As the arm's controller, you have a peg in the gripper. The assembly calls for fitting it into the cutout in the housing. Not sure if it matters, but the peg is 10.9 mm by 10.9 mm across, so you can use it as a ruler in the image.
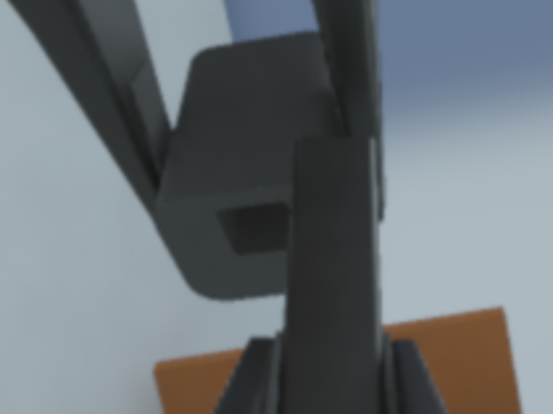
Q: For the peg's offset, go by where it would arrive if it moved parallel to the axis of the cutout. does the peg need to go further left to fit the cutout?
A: yes

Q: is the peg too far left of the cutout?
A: no

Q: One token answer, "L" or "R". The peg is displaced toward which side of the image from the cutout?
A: R

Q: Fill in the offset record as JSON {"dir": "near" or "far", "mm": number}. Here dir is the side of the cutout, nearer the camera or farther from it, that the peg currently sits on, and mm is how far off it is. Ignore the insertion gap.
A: {"dir": "near", "mm": 16}

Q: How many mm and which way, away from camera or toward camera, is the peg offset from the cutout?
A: 16 mm toward the camera.

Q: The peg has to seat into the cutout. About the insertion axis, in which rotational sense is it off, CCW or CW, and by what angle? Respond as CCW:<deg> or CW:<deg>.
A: CW:13

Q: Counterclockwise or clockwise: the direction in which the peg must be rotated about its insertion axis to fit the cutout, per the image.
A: counterclockwise

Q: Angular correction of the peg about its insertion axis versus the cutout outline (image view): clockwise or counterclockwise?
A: counterclockwise
